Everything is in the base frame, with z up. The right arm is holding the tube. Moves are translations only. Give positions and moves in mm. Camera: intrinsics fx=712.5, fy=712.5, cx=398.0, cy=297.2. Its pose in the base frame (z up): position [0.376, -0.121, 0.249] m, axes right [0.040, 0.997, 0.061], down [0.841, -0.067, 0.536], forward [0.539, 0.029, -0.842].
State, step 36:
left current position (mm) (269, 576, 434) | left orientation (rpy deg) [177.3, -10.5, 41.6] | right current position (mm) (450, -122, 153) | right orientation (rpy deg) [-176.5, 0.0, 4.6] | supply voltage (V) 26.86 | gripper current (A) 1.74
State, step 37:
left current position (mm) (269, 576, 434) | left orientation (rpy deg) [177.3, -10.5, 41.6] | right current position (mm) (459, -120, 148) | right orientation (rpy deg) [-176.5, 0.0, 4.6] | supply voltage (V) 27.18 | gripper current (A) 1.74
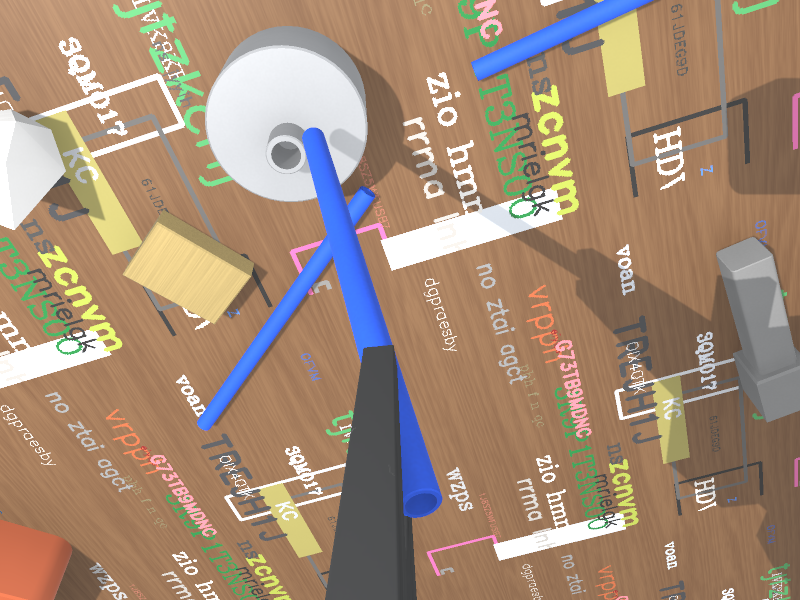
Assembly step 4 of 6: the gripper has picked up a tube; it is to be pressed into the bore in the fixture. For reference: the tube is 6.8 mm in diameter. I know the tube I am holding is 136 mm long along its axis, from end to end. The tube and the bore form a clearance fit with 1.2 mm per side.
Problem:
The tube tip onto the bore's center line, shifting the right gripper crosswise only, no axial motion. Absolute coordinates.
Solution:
(465, -129, 148)
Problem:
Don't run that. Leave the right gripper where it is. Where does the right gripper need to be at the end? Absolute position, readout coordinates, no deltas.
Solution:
(459, -120, 148)
